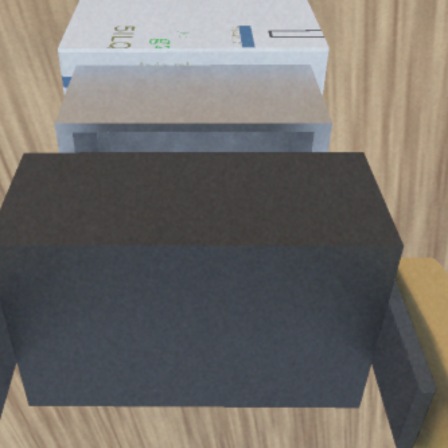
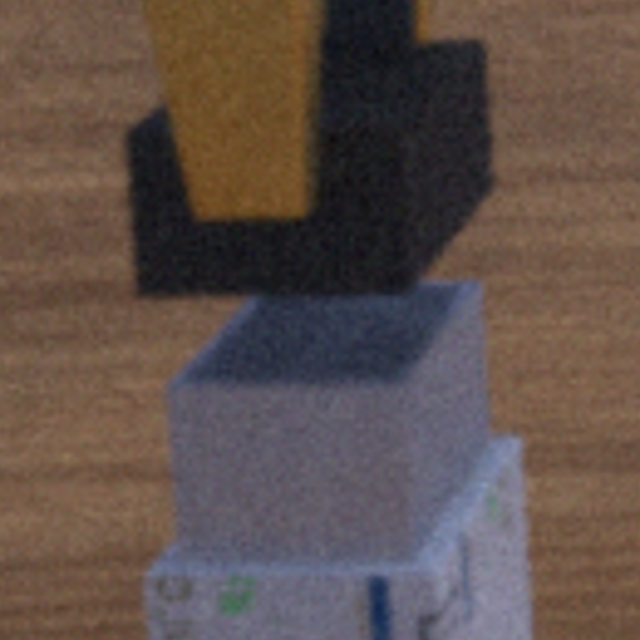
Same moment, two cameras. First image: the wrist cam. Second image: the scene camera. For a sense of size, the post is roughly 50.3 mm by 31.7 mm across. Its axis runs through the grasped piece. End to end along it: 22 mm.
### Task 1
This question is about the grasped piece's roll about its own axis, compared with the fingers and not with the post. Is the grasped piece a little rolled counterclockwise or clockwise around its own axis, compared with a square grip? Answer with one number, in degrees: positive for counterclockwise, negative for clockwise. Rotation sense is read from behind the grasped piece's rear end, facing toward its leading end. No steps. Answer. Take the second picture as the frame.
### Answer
0
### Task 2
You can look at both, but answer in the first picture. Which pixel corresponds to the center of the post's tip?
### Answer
x=193, y=192
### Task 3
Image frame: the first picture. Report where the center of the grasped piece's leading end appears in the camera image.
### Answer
x=193, y=235
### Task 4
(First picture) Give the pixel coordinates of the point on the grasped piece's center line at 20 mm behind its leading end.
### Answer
x=193, y=324
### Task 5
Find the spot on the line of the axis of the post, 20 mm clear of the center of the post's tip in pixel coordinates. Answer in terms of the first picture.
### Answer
x=193, y=265
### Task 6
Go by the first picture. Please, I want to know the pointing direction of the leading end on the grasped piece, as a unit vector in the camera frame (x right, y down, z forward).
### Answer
[0.01, -0.57, 0.82]
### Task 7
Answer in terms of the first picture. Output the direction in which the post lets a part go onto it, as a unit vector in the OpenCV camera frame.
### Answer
[0.01, -0.57, 0.82]
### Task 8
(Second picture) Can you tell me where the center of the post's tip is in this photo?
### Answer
x=330, y=330
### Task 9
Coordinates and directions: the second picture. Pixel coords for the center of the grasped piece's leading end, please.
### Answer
x=324, y=242
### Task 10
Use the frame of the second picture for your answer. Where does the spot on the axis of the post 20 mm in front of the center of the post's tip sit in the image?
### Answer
x=320, y=188
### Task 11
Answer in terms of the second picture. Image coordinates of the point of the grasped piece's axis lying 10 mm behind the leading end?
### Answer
x=319, y=171
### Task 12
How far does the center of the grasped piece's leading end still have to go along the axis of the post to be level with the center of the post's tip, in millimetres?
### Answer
12 mm
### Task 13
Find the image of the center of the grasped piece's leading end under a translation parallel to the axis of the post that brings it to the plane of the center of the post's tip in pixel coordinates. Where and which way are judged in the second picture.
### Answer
x=330, y=330
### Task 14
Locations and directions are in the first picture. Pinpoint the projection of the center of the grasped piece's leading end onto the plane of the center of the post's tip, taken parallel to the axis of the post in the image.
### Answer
x=193, y=192
